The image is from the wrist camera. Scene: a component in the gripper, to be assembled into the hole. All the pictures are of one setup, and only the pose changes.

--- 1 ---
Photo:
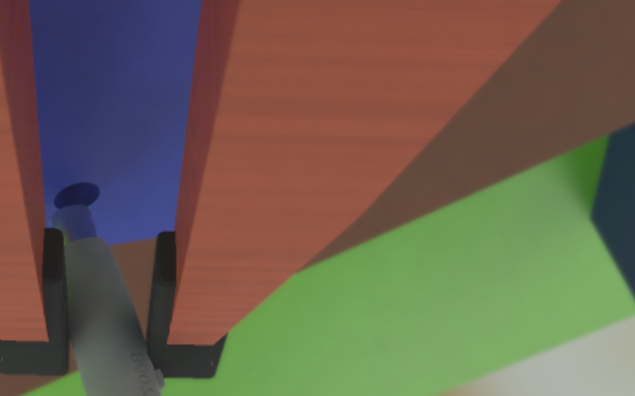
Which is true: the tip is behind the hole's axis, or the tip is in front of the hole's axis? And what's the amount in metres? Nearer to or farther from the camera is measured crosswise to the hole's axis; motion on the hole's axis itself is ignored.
0.0000 m

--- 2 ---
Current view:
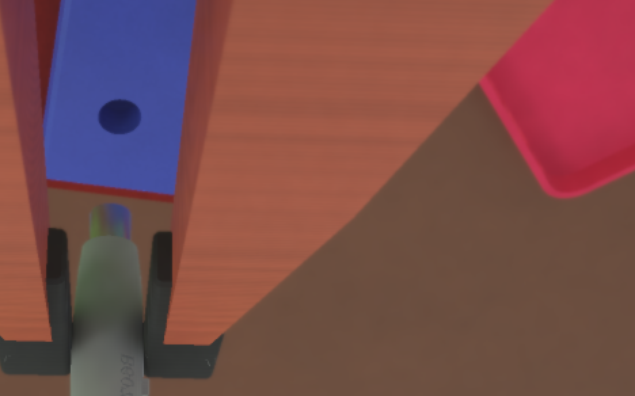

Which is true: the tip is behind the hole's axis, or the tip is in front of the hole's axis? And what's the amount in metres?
0.0009 m in front

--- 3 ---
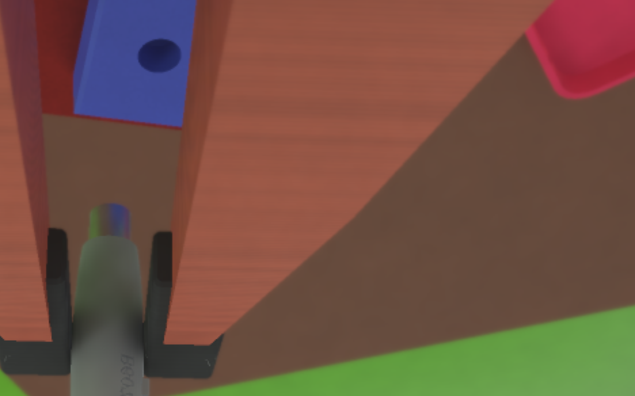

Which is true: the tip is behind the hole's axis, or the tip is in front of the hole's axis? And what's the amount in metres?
0.0013 m behind

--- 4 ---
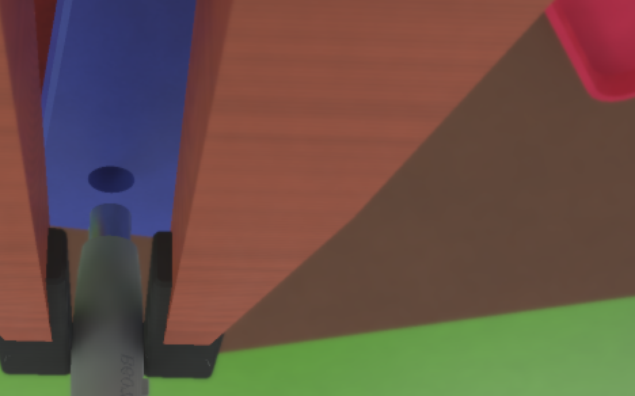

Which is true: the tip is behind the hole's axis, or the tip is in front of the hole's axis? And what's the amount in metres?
0.0000 m

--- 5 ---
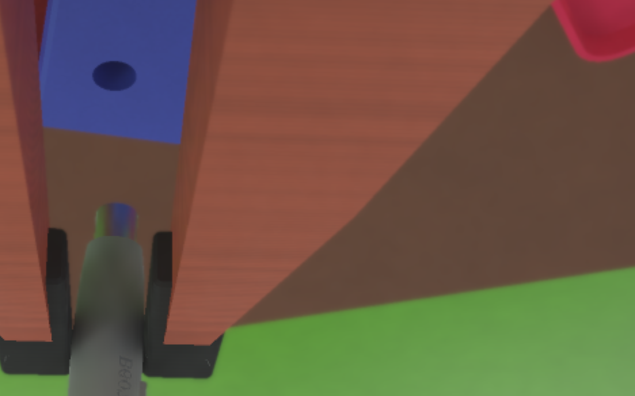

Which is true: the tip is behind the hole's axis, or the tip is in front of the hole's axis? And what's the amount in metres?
0.0016 m in front

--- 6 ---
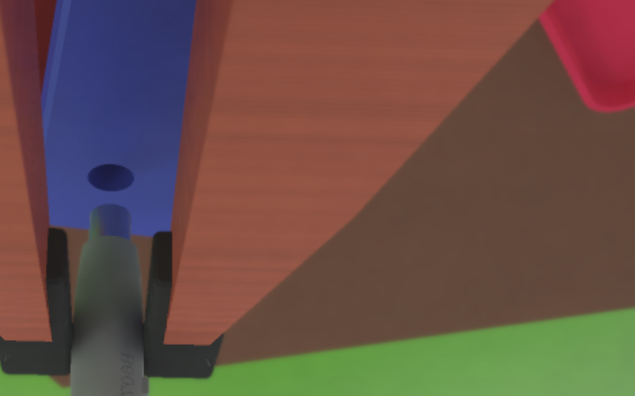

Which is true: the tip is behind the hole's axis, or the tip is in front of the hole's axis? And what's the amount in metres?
0.0000 m
